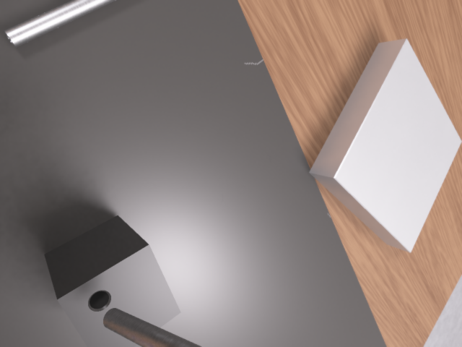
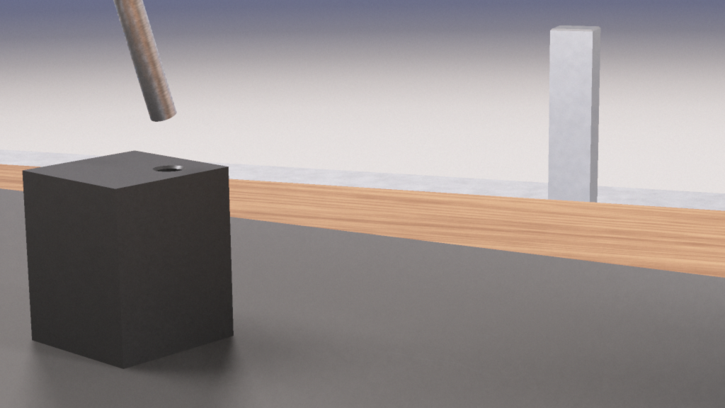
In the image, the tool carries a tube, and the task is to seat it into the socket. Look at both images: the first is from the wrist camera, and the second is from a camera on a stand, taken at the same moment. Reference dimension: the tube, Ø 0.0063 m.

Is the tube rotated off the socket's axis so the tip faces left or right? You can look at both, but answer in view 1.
Left
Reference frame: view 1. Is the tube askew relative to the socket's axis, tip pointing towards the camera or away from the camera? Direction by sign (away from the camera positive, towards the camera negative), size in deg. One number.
2
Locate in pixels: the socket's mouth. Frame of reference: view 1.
[99, 300]
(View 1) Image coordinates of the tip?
[112, 318]
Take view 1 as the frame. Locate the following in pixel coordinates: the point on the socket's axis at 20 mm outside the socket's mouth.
[115, 331]
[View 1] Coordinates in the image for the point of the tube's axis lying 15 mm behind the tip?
[140, 332]
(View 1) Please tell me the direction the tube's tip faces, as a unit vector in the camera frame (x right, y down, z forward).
[-0.77, 0.00, 0.63]
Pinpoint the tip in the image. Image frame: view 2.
[163, 115]
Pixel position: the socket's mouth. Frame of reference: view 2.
[169, 168]
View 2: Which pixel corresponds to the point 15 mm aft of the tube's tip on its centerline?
[145, 56]
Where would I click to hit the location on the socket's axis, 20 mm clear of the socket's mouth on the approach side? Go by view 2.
[166, 83]
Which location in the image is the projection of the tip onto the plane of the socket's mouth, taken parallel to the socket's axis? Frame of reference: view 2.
[165, 169]
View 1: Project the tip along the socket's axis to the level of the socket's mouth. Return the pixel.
[102, 299]
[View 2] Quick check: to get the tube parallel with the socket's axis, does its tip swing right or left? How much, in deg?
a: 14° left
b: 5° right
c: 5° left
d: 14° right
a
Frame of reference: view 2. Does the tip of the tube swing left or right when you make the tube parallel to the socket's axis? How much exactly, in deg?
14° left
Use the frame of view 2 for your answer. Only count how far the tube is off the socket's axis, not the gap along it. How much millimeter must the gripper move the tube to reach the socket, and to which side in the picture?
0.8 mm to the right
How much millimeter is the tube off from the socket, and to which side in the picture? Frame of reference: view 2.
0.8 mm to the left
